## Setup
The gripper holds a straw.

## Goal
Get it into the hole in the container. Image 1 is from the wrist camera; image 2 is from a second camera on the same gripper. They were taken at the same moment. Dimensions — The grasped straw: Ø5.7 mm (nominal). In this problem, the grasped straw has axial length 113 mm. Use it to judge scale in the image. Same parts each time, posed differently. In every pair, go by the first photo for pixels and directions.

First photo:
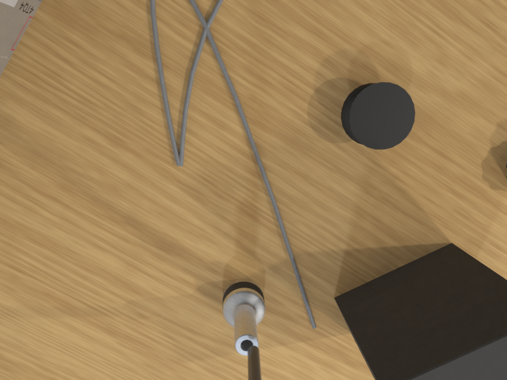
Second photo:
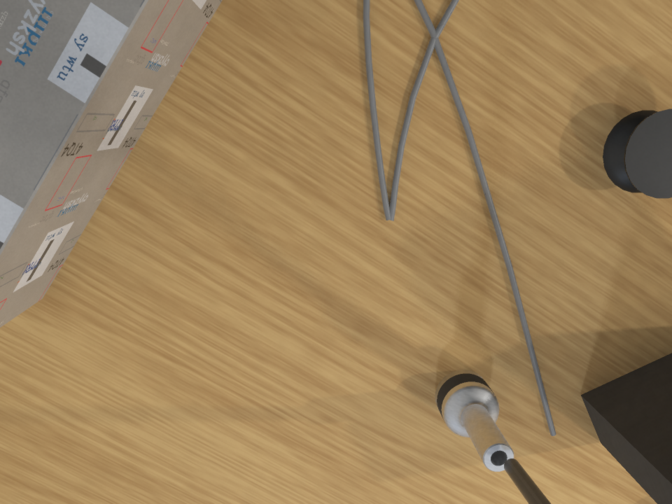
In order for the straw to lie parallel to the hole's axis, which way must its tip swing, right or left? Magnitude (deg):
left, 1°

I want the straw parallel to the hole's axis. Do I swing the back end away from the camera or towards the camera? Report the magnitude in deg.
away, 9°
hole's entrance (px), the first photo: (246,345)
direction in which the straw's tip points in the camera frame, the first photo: [-0.02, -0.06, 1.00]

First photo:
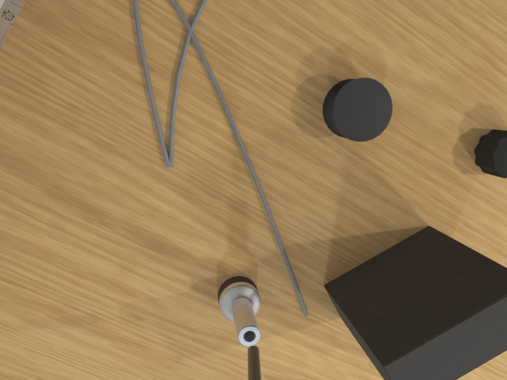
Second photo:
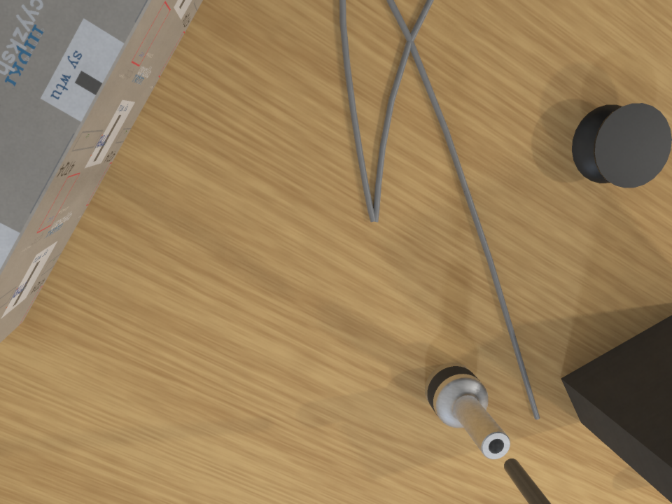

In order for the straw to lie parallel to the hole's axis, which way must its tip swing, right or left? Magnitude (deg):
left, 5°

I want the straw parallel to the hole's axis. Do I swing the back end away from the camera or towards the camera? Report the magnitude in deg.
away, 11°

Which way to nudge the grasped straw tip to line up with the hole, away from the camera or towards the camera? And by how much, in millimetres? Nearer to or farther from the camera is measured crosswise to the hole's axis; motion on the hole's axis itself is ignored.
0.0 mm
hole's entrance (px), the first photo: (249,336)
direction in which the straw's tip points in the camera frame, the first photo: [-0.02, -0.06, 1.00]
